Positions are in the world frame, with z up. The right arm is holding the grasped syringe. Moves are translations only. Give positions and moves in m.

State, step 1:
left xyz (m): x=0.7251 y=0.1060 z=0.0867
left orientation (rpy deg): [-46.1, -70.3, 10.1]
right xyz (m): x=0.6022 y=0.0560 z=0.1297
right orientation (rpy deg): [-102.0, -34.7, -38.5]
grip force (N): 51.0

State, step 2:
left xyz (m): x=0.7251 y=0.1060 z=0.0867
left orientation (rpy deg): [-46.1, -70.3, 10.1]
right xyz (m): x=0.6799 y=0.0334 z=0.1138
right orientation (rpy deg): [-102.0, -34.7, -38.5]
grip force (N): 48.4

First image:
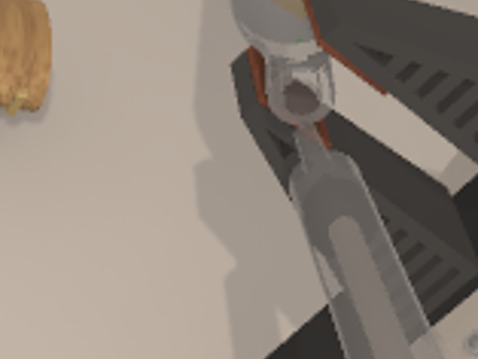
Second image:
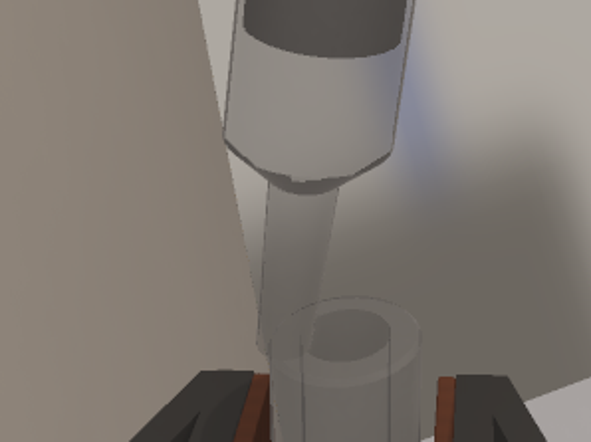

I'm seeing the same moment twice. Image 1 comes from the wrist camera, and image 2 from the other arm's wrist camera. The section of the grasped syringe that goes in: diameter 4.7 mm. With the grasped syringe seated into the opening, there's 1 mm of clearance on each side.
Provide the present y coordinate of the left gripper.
0.1060 m

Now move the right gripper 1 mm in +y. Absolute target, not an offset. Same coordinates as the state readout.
x=0.6799 y=0.0344 z=0.1138
